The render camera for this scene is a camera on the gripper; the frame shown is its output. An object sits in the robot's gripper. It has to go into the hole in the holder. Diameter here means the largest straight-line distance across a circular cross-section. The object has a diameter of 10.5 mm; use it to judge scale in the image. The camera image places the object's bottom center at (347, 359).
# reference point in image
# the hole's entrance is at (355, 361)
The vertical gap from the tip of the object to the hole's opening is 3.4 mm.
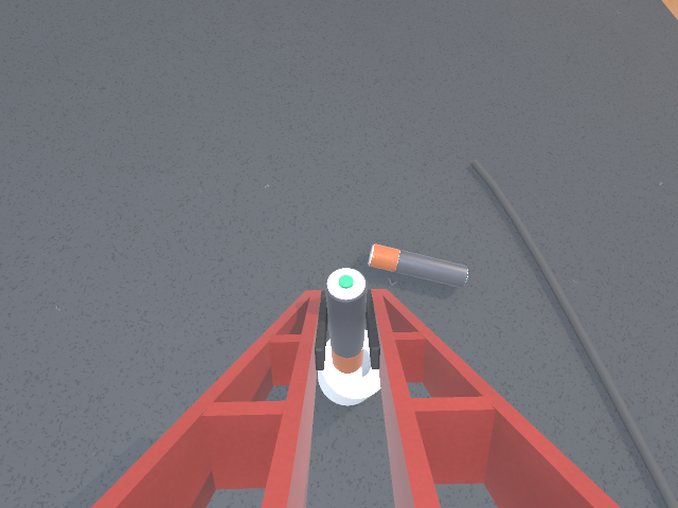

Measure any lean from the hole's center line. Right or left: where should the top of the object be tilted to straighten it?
right
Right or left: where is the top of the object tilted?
left
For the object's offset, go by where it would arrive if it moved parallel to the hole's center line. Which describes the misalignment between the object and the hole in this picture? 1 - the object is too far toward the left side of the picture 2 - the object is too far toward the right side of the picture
1
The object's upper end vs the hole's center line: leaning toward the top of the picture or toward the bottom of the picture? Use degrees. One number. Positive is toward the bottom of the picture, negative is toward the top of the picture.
-13
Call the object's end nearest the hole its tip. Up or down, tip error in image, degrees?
Down 13°
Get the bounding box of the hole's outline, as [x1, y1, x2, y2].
[339, 345, 371, 378]
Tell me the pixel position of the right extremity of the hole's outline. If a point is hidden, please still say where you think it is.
(371, 362)
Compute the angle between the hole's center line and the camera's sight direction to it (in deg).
14
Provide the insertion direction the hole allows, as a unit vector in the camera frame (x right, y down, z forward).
[-0.12, 0.46, 0.88]
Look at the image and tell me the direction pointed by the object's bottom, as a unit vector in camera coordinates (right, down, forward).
[0.01, 0.64, 0.77]
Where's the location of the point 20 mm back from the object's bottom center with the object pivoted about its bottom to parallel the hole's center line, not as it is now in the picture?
(356, 344)
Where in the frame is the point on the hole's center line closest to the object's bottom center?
(357, 359)
